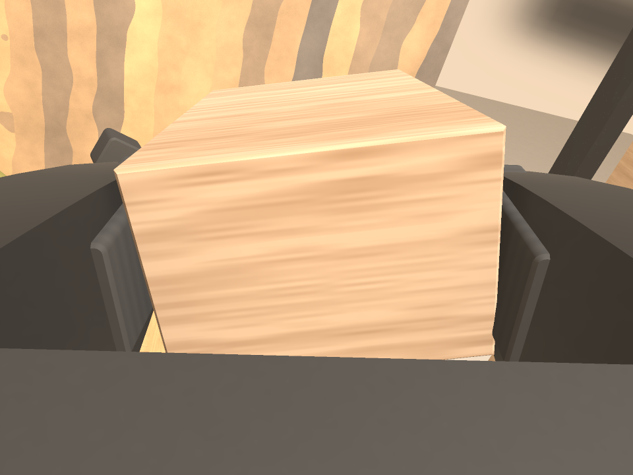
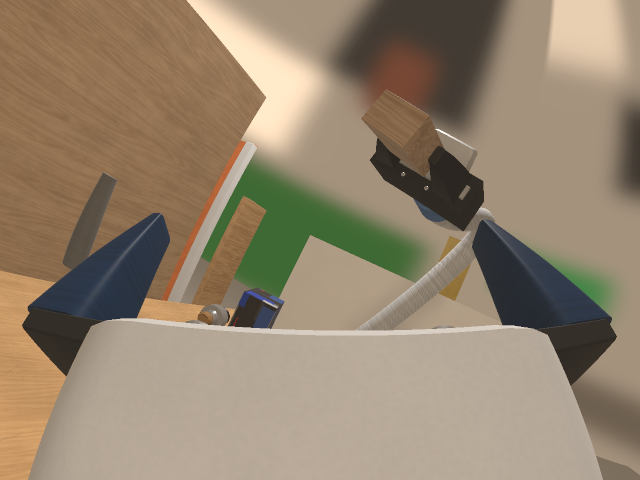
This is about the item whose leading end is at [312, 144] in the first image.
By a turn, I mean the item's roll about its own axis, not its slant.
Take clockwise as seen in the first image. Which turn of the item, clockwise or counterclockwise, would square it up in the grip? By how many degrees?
clockwise, 7°
